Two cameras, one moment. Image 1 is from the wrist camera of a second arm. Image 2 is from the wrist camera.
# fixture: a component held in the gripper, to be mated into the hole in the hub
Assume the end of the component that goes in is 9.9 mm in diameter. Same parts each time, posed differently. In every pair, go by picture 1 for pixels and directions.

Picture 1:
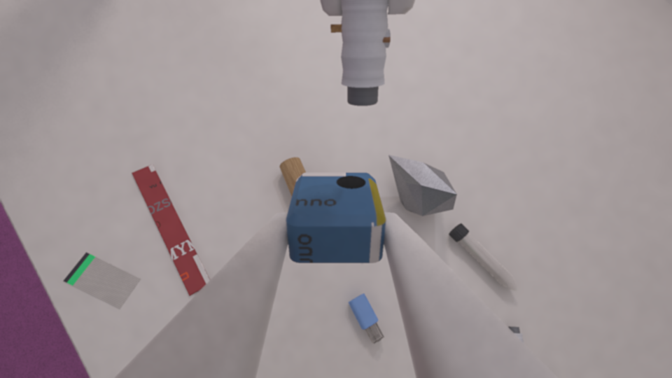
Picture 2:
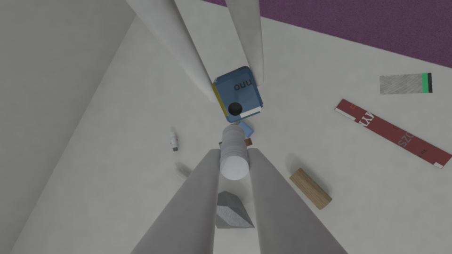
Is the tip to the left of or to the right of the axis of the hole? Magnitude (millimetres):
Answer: Right, 2.9 mm
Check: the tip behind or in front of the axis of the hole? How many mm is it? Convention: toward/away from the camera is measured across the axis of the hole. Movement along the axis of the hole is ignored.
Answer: Behind, 4.3 mm
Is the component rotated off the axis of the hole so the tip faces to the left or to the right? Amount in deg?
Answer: Right, 1.0°
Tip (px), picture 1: [362, 102]
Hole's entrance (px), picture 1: [351, 182]

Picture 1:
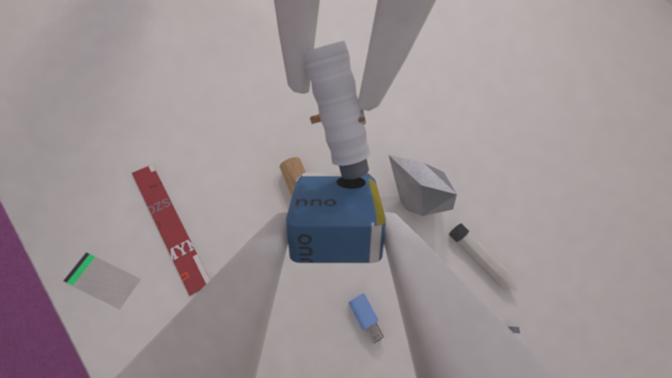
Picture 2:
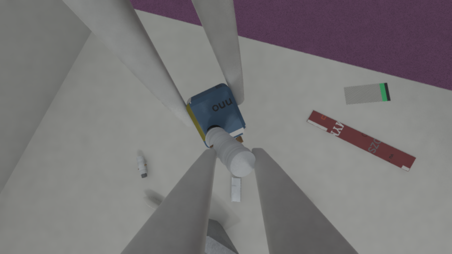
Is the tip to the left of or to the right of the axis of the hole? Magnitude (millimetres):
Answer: Right, 1.4 mm
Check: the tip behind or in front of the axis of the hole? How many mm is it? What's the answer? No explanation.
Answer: In front, 0.4 mm
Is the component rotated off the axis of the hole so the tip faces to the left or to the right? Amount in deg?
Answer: Right, 14.8°
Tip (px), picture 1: [355, 173]
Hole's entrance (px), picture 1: [351, 182]

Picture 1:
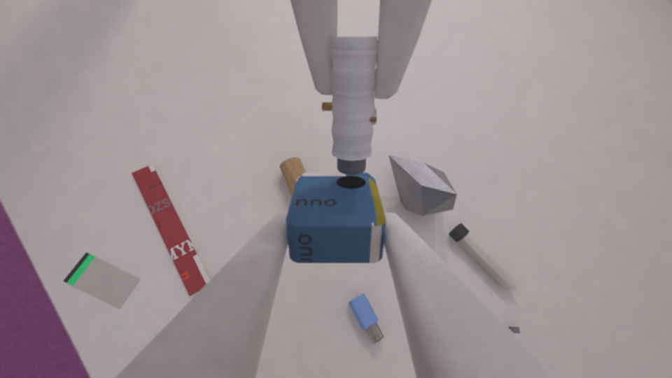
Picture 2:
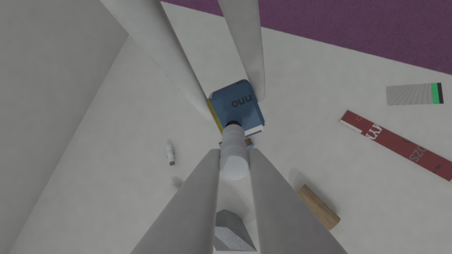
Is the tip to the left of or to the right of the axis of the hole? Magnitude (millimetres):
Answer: 0.0 mm
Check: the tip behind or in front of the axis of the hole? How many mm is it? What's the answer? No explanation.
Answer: 0.0 mm
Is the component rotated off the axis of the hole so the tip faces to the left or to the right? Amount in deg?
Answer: 0.0°
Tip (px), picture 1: [351, 169]
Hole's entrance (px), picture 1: [351, 182]

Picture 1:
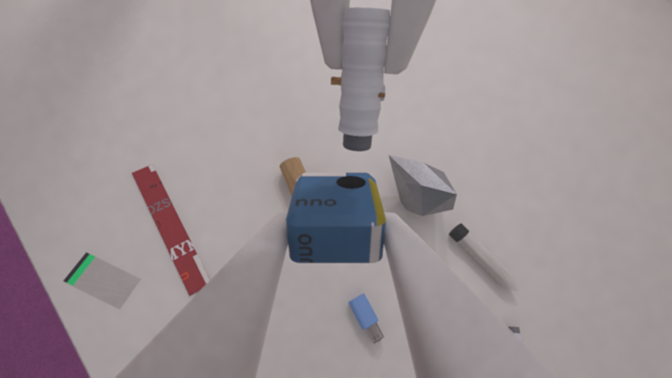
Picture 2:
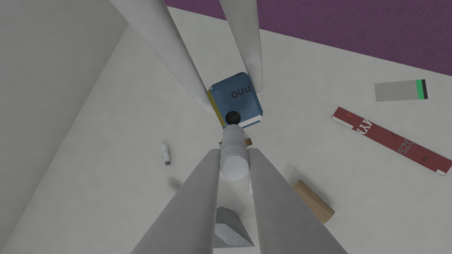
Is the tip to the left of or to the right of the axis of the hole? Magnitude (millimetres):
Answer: Right, 1.7 mm
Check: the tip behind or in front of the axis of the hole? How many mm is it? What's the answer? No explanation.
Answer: Behind, 3.9 mm
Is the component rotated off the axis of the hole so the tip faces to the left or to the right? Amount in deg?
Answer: Left, 2.3°
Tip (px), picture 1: [356, 146]
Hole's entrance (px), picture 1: [351, 182]

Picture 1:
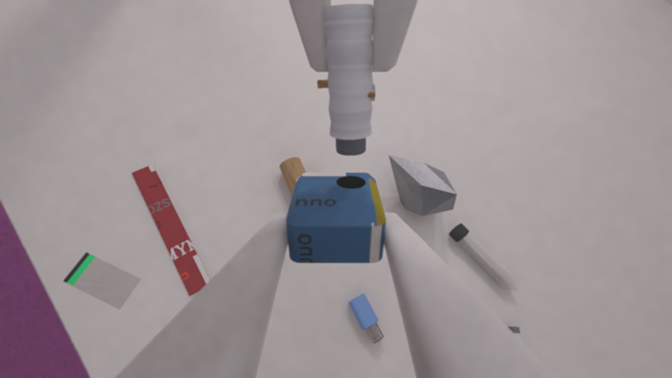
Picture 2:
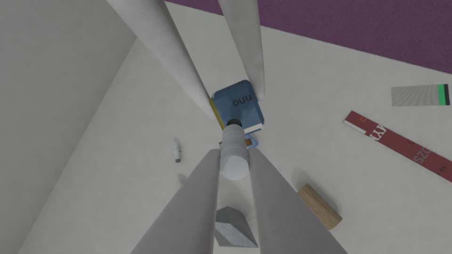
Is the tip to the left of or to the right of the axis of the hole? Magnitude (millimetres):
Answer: Left, 0.3 mm
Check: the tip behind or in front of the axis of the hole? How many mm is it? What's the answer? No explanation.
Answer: In front, 1.4 mm
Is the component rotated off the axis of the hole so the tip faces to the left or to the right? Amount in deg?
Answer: Right, 2.0°
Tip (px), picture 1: [350, 150]
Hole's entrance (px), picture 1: [351, 182]

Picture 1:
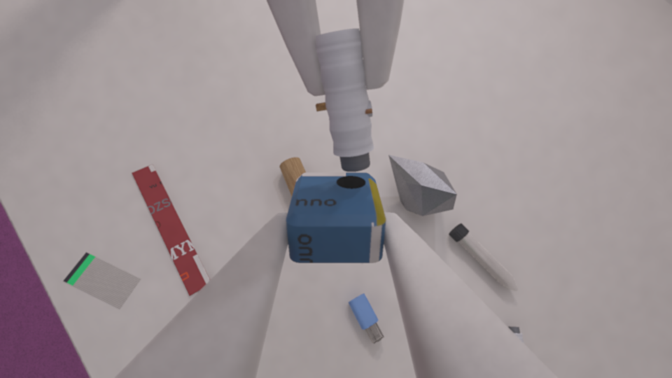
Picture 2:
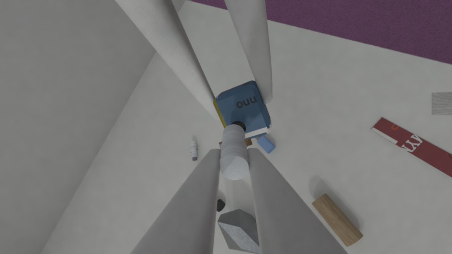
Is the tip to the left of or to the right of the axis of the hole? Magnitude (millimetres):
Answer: Right, 1.5 mm
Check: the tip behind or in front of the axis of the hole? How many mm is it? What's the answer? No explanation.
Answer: In front, 1.4 mm
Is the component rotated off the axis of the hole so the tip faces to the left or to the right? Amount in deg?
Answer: Right, 9.3°
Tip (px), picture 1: [355, 166]
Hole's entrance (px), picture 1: [351, 182]
